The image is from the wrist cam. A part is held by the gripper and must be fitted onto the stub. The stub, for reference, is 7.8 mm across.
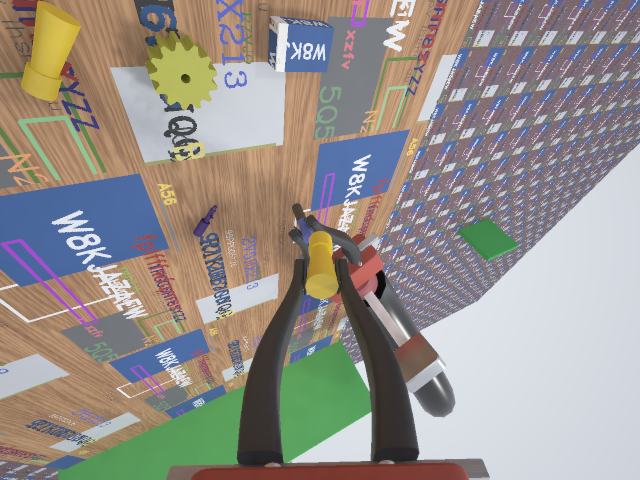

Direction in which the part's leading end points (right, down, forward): [-0.02, -0.53, 0.85]
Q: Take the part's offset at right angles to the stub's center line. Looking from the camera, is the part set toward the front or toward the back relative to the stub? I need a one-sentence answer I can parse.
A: It is set toward the back.
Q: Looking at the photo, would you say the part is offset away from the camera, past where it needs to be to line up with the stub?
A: Yes
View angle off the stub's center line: 27°
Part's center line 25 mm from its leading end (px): (321, 260)
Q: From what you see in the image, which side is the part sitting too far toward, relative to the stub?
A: The right
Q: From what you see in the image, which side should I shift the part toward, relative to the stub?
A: The left
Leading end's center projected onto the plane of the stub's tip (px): (319, 239)
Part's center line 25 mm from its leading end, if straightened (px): (327, 256)
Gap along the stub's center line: 2.8 mm
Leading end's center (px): (320, 240)
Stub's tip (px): (309, 239)
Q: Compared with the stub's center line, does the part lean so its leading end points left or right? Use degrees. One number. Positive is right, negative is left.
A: 12
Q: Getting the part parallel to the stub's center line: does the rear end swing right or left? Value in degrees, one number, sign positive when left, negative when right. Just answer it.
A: -12
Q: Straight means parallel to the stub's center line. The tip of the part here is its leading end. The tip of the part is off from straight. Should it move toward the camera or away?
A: away
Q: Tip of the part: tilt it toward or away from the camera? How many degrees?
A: Away, 3°
